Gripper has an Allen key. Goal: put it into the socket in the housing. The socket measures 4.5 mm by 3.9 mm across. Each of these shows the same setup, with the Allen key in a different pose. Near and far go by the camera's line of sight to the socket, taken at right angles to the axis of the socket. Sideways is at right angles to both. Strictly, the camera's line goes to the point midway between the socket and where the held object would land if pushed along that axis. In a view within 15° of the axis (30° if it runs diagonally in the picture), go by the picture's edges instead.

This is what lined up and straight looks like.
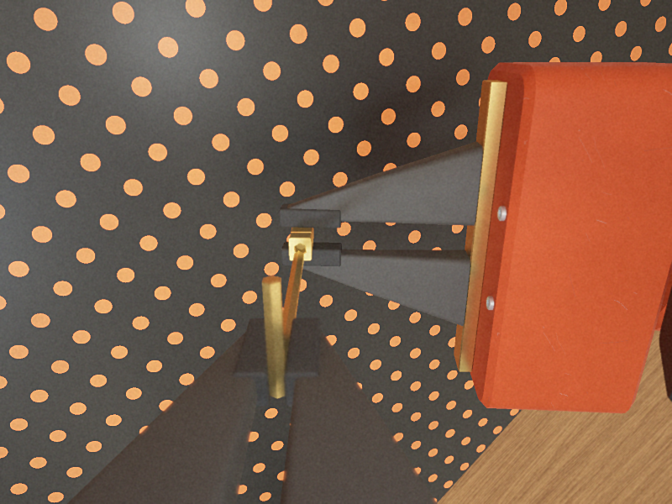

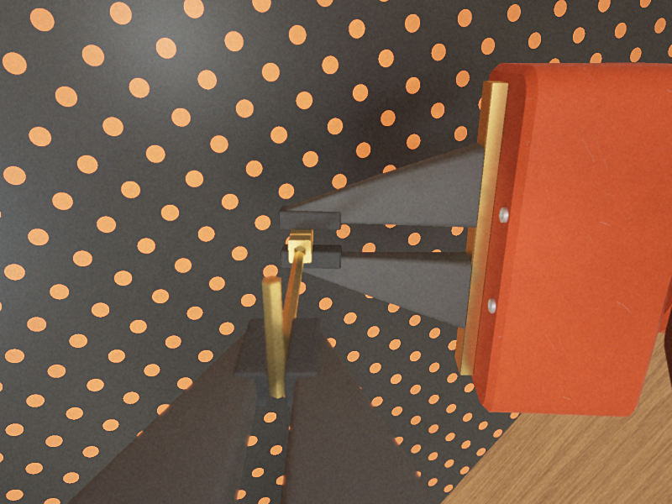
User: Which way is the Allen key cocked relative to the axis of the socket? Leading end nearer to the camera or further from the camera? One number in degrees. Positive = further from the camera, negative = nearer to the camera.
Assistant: 0

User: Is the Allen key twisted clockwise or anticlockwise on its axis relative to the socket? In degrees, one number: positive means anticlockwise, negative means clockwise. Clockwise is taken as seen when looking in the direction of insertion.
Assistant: 0

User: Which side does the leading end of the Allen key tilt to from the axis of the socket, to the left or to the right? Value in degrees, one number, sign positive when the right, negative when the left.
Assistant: 0

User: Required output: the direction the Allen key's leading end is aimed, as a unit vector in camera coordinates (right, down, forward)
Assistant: [0.00, -0.38, 0.92]

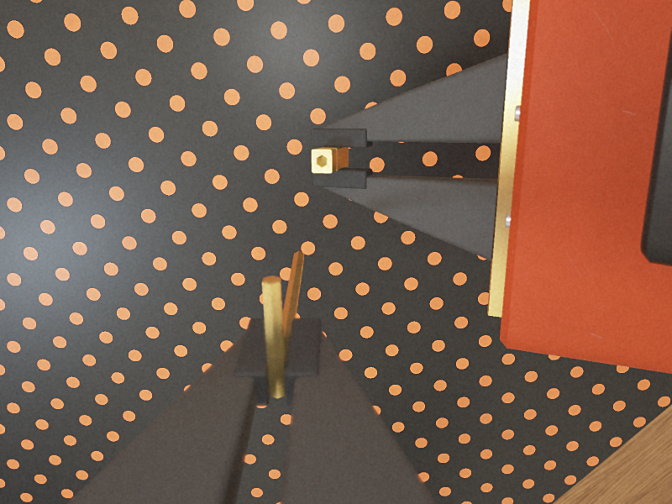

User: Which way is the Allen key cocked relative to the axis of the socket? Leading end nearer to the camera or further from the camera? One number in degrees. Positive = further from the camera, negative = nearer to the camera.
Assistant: 13

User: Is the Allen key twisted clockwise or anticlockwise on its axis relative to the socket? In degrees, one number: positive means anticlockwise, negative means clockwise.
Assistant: -1

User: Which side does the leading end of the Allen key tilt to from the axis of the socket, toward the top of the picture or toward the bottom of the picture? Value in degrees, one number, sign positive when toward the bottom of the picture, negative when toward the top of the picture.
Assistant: -14

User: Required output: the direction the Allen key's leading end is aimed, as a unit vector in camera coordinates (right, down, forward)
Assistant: [0.00, -0.38, 0.92]

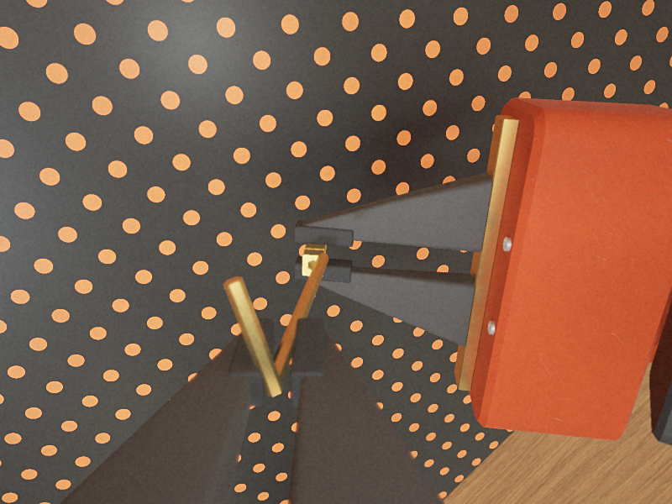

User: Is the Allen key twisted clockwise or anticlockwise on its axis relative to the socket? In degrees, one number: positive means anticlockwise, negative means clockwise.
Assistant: 18

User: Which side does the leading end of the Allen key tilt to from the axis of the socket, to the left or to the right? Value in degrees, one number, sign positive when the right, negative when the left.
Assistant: 6

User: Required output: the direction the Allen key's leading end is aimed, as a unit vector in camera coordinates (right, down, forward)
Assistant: [0.13, -0.37, 0.92]

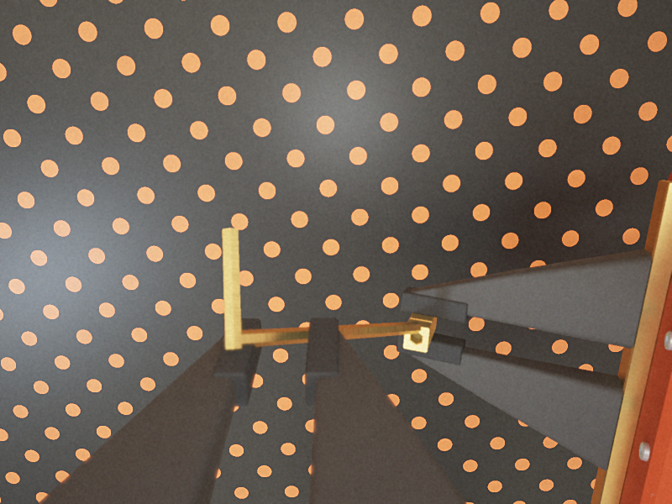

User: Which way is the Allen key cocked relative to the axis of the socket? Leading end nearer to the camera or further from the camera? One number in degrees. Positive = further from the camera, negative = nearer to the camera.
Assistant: 4

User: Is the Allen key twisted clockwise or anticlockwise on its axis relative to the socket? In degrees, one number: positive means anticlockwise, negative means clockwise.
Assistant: 18

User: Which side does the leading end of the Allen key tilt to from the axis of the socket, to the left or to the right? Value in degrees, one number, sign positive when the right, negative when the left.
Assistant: 29

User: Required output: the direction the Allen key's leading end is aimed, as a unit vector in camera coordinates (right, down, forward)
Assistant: [0.69, 0.07, 0.72]

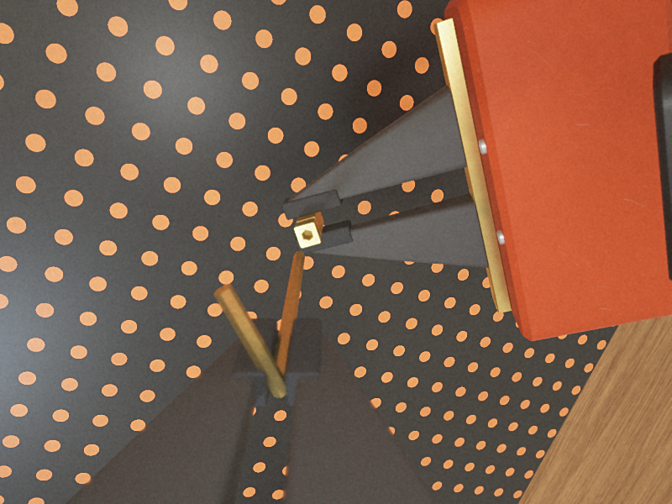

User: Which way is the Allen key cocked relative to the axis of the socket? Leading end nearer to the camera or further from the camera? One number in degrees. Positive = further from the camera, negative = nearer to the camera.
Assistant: 1

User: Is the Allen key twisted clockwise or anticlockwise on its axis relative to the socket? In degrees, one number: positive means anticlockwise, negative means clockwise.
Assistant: 6

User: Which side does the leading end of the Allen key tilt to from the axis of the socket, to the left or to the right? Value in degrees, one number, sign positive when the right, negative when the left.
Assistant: -2

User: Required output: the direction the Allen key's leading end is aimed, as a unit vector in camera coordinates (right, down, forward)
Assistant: [0.00, -0.38, 0.92]

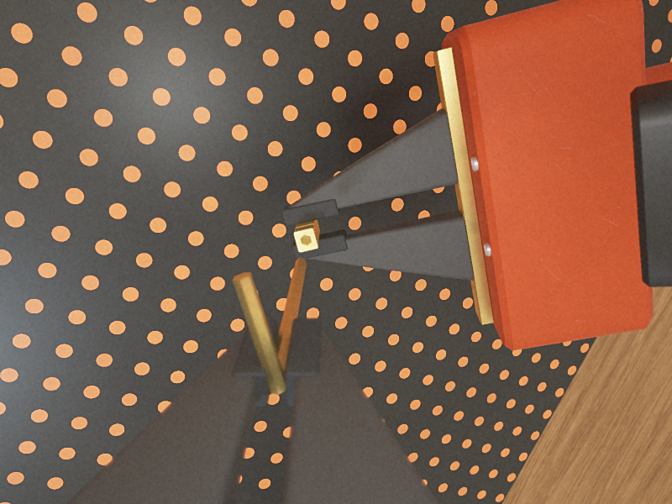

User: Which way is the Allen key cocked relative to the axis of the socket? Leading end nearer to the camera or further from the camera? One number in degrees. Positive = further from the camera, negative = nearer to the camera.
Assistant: 0

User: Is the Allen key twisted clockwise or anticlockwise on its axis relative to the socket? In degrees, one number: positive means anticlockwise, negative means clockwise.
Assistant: 0

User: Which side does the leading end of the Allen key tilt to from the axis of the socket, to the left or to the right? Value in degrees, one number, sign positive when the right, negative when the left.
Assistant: 0

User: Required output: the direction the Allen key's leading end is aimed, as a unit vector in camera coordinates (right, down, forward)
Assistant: [0.01, -0.34, 0.94]

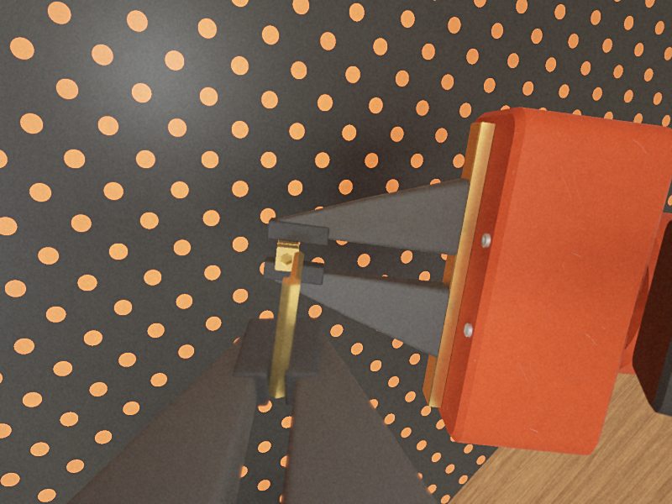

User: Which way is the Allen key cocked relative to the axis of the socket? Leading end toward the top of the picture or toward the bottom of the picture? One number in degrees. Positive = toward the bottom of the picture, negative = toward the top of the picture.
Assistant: -9

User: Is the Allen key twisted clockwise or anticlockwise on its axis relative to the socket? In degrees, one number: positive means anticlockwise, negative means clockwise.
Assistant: -1

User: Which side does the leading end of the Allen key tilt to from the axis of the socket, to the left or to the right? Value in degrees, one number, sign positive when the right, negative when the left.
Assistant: 4

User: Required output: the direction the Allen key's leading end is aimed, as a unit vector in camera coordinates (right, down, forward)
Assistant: [0.00, -0.38, 0.92]
